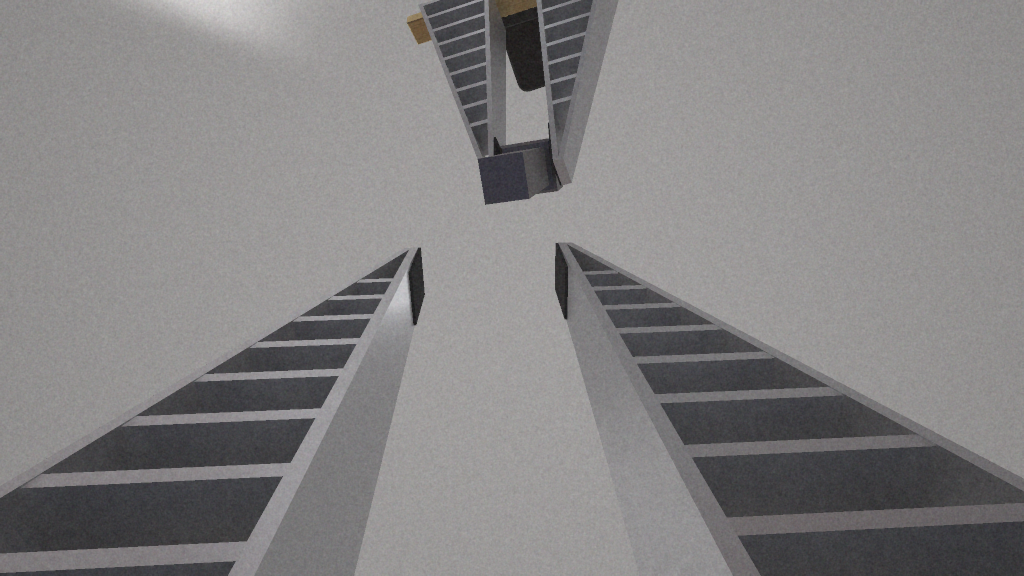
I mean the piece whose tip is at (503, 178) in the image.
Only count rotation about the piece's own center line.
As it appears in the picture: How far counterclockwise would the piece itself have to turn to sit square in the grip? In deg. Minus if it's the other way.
5
